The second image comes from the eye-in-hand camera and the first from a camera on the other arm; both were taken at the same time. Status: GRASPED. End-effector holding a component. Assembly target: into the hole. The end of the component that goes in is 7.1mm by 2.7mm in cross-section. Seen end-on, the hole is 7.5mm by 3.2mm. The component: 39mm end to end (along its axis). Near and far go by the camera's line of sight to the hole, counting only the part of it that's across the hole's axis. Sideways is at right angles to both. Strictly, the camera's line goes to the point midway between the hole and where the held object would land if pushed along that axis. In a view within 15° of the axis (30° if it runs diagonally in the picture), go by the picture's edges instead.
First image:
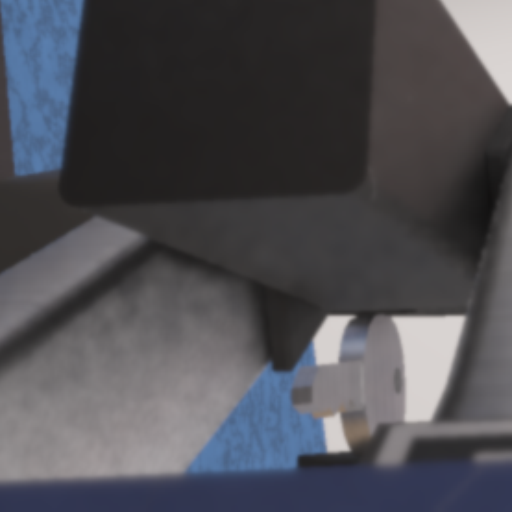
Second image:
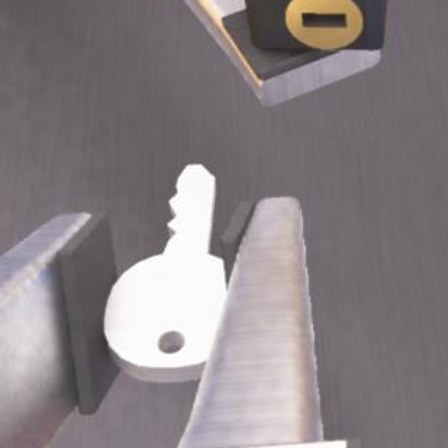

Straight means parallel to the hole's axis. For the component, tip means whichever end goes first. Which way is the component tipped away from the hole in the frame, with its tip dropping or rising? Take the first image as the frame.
dropping

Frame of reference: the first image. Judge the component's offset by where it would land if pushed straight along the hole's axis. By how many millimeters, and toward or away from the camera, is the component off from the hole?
6.8 mm away from the camera.

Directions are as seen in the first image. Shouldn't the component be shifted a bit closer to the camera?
Yes

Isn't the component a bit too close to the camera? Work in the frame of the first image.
No

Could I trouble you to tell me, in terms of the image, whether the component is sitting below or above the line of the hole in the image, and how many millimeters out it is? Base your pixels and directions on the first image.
Below, 26.6 mm

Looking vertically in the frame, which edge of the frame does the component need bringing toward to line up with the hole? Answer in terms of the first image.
The top edge
